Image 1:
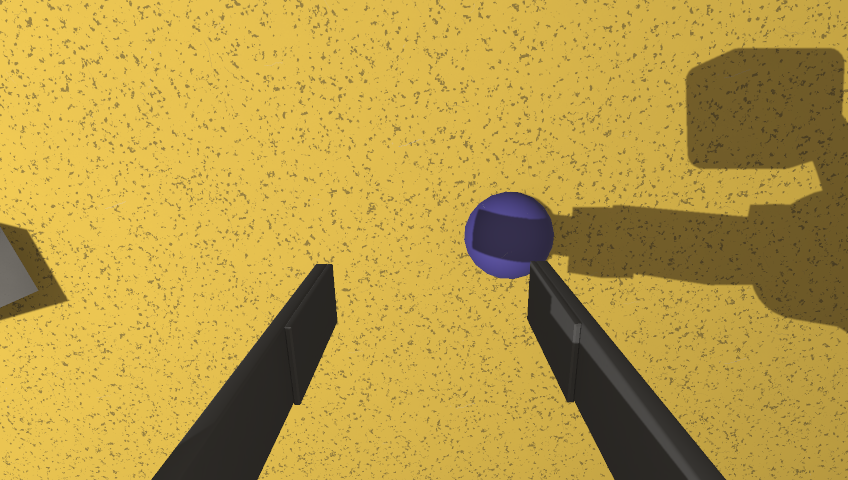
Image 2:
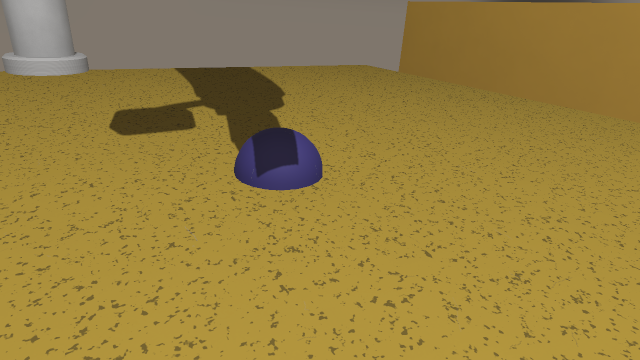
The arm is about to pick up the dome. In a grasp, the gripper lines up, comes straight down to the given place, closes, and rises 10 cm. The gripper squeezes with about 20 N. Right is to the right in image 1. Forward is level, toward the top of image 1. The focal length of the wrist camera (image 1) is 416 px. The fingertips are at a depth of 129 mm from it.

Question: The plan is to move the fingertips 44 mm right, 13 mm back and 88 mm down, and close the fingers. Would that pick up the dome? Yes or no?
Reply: No

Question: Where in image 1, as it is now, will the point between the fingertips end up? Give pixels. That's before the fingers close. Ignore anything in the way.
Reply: [514, 248]
